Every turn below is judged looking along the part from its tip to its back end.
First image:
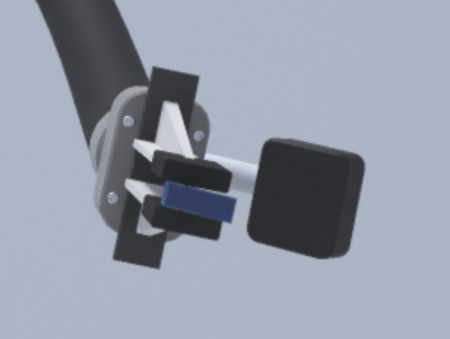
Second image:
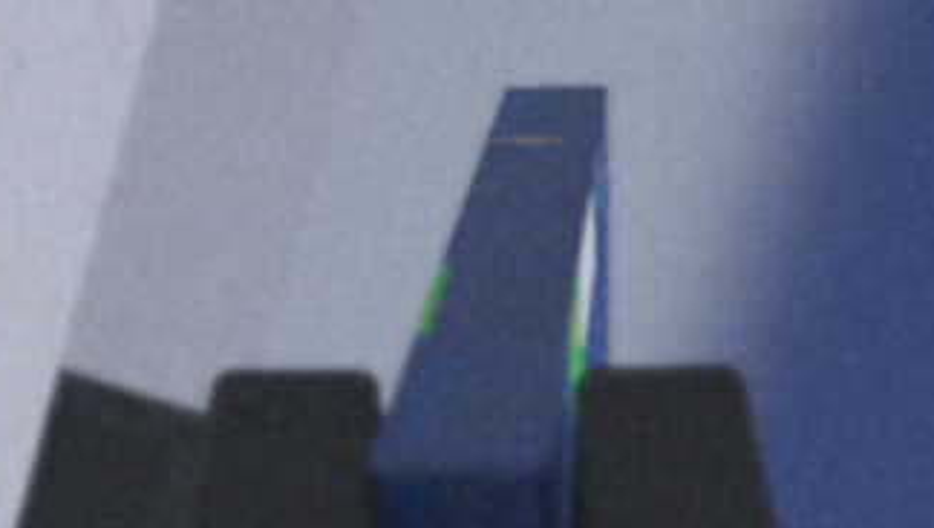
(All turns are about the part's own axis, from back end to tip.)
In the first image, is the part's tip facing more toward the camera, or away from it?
toward
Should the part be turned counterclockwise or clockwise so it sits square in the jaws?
counterclockwise
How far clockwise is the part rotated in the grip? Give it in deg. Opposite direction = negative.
2
